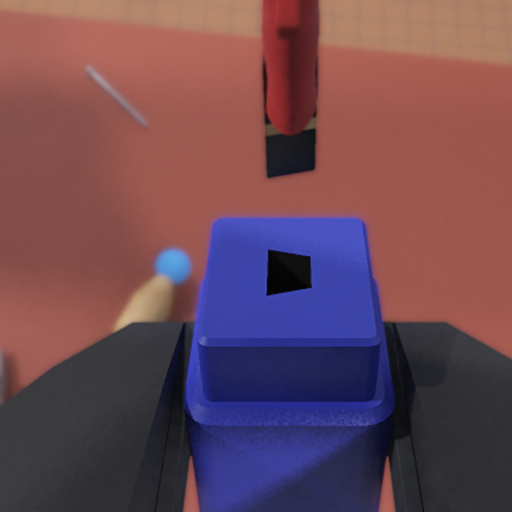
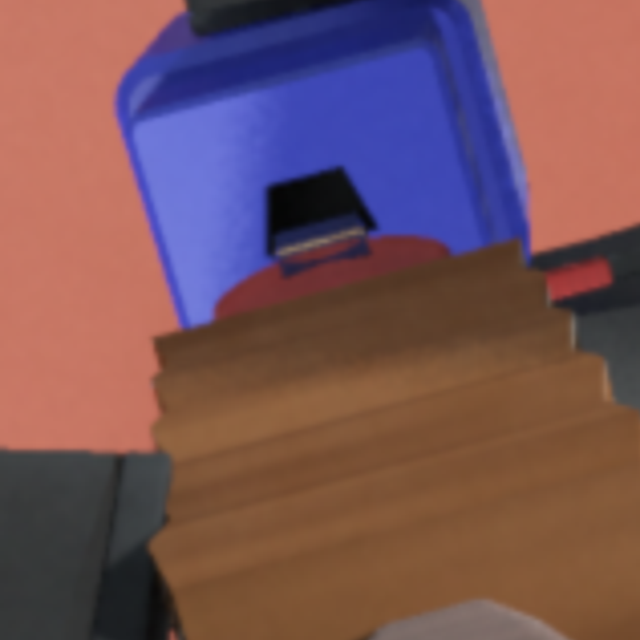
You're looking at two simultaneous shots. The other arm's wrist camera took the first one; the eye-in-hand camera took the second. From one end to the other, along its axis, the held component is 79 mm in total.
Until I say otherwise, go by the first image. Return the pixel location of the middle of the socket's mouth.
x=289, y=271

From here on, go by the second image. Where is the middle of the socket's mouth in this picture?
x=313, y=209

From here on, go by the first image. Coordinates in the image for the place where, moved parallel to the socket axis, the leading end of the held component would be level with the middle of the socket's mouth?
x=291, y=283

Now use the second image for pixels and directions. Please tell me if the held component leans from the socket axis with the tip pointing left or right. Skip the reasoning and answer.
left

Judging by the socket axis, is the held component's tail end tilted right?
yes

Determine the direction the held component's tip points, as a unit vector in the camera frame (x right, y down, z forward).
[-0.08, -0.23, 0.97]

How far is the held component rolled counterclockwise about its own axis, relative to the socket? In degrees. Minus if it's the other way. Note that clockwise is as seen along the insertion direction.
-1

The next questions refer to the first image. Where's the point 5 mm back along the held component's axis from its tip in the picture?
x=291, y=87

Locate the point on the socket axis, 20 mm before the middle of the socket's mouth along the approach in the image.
x=289, y=7

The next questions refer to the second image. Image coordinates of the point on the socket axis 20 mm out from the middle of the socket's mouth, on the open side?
x=275, y=326

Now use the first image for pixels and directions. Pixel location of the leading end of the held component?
x=291, y=154

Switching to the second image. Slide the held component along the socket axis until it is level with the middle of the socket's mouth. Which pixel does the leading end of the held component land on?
x=340, y=199

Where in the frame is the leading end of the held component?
x=323, y=257

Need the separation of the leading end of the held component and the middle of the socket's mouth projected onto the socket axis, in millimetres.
11.0

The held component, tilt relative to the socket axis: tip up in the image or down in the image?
down

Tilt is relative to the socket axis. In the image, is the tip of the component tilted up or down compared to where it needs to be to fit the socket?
down

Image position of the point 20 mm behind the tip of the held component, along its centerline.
x=361, y=384

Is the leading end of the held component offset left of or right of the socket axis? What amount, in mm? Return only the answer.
1.3 mm right

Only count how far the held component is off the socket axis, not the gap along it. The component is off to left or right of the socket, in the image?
Right

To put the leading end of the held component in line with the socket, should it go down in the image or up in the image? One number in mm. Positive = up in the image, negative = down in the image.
-0.5

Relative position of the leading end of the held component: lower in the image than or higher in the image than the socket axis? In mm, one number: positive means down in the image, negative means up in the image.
-0.5
